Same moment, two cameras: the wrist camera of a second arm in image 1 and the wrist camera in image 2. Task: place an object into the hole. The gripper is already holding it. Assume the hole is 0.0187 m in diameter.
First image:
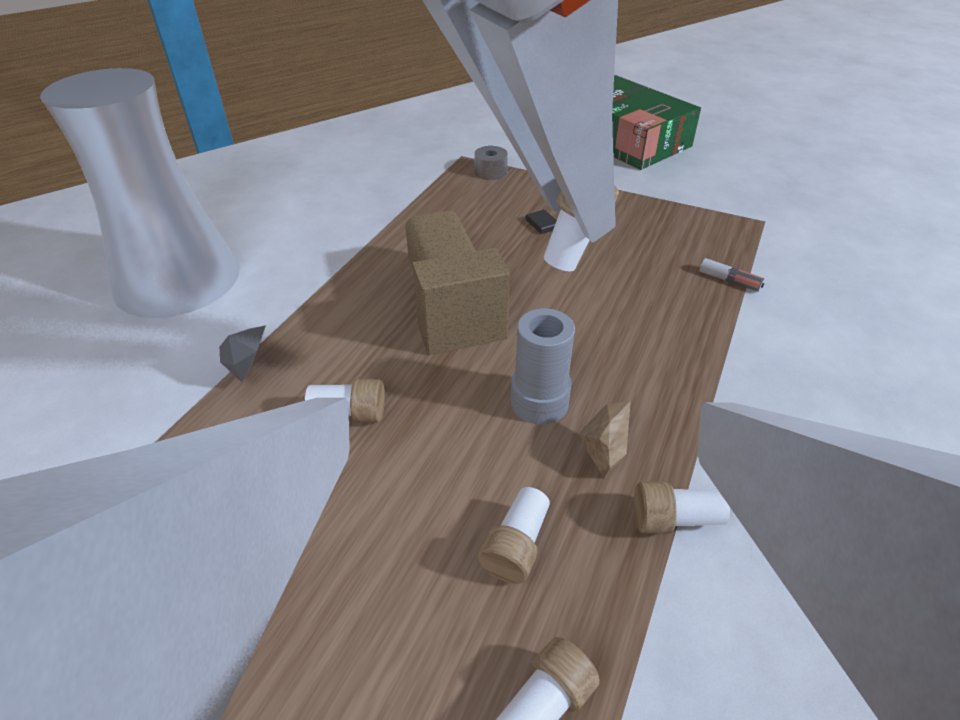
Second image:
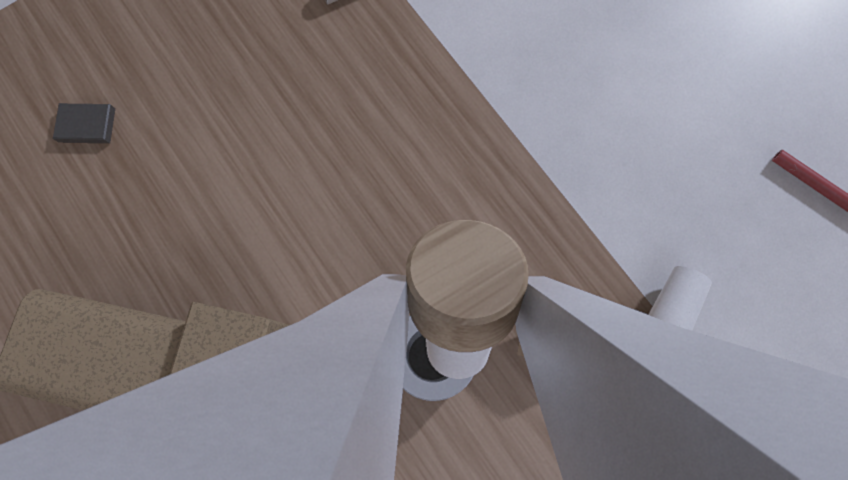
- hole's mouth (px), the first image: [546, 326]
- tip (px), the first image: [559, 262]
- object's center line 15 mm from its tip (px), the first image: [571, 234]
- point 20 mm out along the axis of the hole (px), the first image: [548, 296]
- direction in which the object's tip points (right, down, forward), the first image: [-0.31, 0.80, 0.52]
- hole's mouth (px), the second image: [433, 354]
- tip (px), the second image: [458, 349]
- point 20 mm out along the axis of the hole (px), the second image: [434, 352]
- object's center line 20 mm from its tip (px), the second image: [461, 315]
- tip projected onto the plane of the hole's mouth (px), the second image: [450, 353]
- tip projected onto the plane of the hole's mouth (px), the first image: [552, 332]
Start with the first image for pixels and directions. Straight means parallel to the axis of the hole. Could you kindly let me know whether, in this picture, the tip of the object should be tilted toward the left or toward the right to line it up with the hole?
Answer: The tip should be tilted toward the right.
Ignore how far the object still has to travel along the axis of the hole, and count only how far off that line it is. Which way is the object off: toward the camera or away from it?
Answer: Toward the camera, 4.5 mm.
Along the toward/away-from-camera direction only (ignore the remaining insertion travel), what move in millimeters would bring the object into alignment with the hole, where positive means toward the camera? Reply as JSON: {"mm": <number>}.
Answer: {"mm": -4.5}
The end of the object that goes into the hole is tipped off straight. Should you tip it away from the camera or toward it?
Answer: away
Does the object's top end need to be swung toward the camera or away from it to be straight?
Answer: The top end needs to be swung toward the camera.
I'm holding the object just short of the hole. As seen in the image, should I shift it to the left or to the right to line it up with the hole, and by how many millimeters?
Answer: To the left, 3.8 mm
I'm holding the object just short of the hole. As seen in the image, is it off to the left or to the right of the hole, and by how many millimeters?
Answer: To the right, 3.8 mm
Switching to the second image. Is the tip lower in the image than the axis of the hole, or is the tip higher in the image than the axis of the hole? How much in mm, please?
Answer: higher, 0.4 mm
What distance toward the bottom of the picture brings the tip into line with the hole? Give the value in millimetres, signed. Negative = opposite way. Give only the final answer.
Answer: 0.4
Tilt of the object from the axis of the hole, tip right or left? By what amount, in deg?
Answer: 0°
